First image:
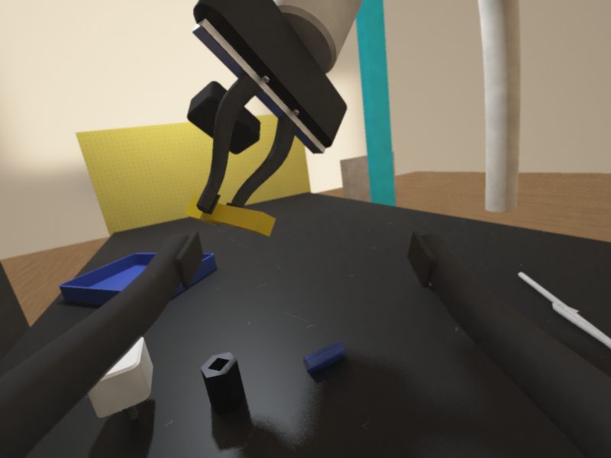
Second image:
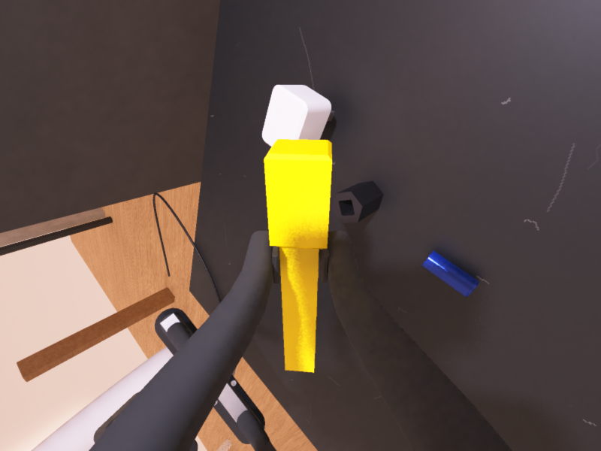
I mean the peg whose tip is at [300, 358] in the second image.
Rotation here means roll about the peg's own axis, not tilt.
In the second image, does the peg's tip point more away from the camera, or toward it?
away
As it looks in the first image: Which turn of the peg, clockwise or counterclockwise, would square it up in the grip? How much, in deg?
4.9° clockwise
